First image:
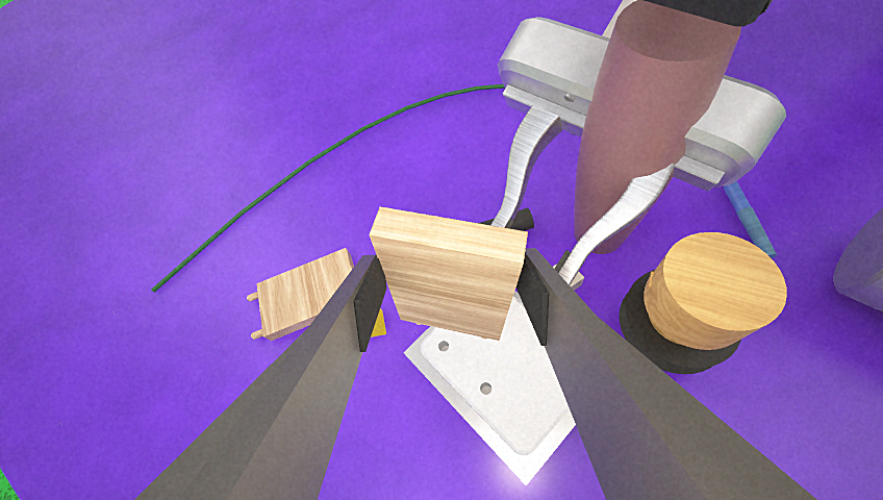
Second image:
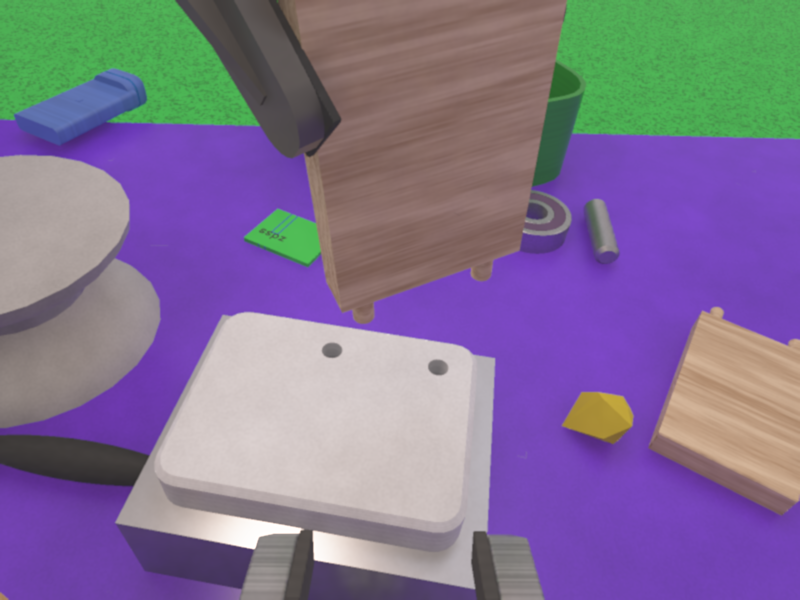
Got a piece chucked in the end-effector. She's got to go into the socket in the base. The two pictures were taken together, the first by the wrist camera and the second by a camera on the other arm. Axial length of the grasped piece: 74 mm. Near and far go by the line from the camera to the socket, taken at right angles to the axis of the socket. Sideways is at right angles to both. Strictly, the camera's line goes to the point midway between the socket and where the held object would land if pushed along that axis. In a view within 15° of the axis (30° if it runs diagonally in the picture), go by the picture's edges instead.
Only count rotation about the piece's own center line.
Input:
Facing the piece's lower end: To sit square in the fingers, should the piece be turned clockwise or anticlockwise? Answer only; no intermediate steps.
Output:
Clockwise
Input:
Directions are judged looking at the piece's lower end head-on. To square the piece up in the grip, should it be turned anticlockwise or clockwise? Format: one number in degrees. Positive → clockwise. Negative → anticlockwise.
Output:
15
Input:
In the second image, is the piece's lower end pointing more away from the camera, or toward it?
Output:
Away
